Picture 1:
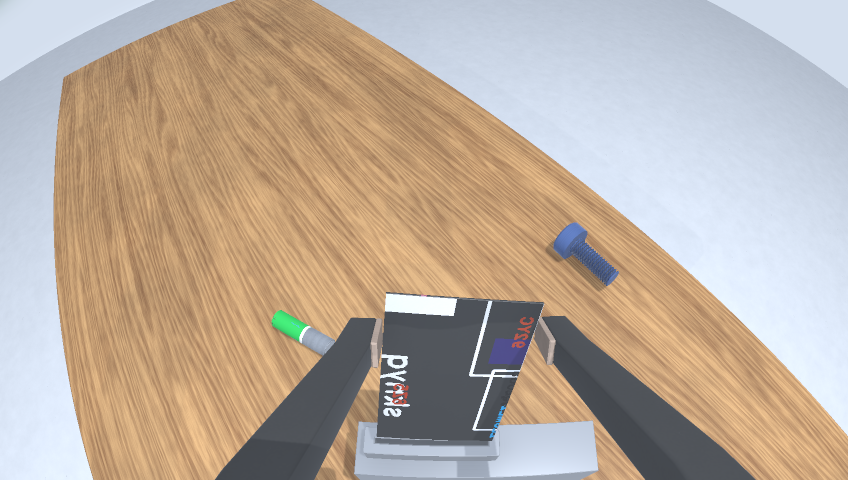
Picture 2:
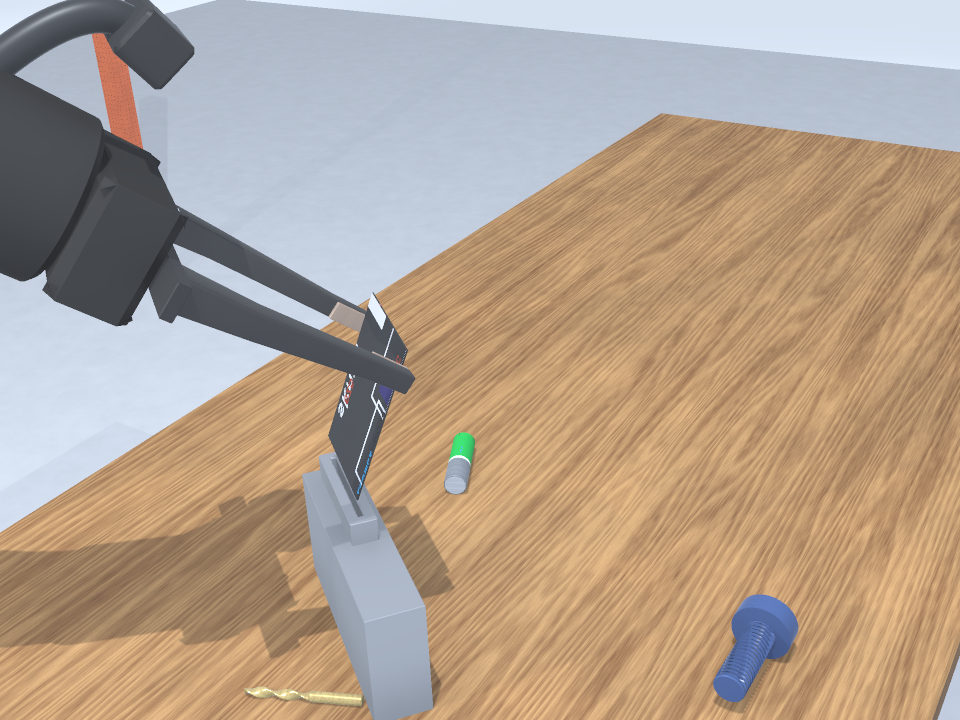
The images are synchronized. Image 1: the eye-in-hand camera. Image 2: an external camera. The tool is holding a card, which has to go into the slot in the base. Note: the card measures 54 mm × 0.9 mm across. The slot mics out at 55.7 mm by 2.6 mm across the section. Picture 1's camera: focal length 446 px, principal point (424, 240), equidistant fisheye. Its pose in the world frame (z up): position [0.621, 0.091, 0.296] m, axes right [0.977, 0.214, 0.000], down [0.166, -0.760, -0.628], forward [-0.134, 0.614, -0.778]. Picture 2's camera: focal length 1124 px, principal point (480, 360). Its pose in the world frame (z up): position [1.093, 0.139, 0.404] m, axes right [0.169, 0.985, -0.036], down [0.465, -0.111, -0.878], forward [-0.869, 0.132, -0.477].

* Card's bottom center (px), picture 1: (435, 439)
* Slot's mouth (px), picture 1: (431, 442)
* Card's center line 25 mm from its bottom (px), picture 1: (442, 408)
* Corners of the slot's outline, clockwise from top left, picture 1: (375, 437), (488, 440), (488, 445), (374, 442)
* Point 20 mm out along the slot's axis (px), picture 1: (432, 432)
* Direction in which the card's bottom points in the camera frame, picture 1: [-0.11, 0.84, 0.53]
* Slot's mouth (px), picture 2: (346, 485)
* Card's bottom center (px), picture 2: (342, 467)
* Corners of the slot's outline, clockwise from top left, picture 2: (331, 458), (335, 457), (363, 515), (358, 516)
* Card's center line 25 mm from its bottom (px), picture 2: (355, 426)
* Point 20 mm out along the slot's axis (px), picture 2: (342, 452)
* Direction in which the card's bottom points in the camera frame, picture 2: [-0.31, 0.85, 0.43]
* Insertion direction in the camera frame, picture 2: [0.04, 0.88, 0.48]
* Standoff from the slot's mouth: 12.5 mm
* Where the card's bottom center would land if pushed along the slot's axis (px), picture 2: (344, 487)
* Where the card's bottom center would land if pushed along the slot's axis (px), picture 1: (434, 444)
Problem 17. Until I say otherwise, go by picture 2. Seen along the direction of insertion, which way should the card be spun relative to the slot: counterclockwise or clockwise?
It should be spun clockwise.
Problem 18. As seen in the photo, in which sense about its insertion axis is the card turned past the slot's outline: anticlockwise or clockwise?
anticlockwise
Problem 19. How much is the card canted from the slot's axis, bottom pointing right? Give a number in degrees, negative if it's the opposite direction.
-20
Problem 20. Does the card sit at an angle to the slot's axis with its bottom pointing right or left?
Left
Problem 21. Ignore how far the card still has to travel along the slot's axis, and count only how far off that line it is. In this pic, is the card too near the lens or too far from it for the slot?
Too near
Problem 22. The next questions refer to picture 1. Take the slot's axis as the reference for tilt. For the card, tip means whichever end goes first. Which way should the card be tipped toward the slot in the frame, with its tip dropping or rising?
rising
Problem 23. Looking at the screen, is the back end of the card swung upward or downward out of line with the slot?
upward
